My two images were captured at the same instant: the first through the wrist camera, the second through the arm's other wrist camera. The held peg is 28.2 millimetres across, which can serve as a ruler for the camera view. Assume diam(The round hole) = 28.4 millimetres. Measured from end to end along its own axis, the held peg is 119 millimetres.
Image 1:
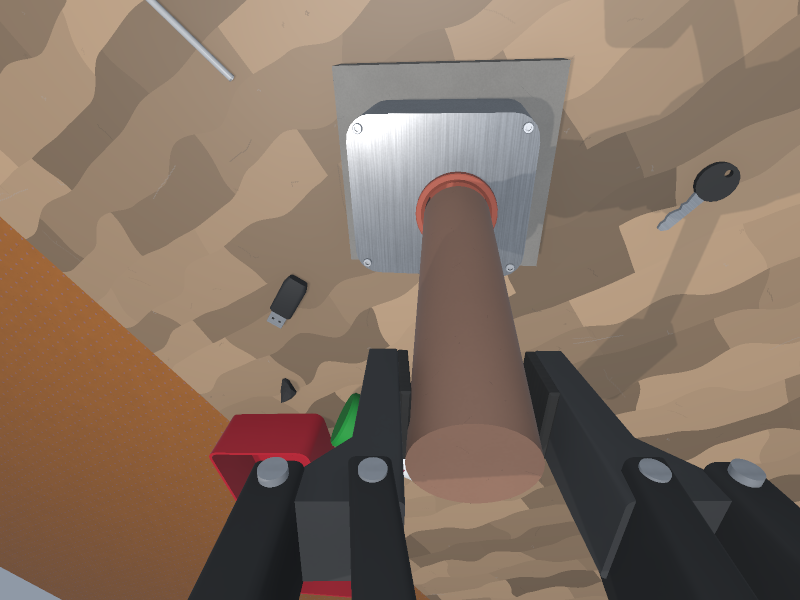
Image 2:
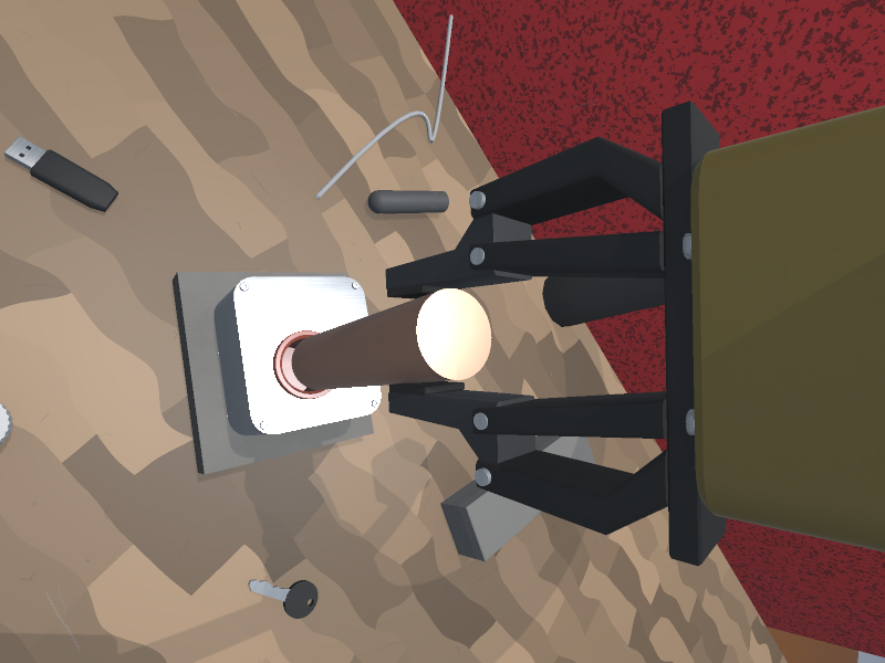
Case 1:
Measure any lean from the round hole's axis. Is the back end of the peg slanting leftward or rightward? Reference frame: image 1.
It slants rightward.

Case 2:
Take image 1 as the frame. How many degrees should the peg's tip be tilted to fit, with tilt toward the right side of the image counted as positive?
3°

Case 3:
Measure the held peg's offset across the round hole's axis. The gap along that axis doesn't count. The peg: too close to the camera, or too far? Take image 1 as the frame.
Too close

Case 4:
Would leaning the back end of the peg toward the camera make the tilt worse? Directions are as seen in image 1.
No

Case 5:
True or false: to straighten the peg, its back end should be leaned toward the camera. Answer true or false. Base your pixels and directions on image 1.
true

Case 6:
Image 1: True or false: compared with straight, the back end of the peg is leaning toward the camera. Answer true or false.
false
